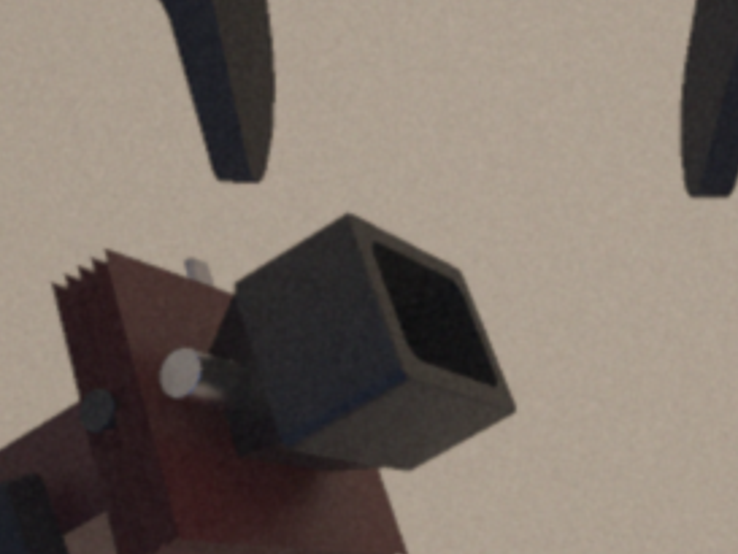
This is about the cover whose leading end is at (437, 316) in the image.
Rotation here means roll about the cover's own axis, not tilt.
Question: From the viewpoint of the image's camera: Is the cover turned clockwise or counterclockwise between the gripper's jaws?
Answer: clockwise
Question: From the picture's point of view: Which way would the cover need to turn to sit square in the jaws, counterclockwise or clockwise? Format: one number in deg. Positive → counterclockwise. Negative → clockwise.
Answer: 15
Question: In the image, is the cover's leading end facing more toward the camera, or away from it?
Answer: toward
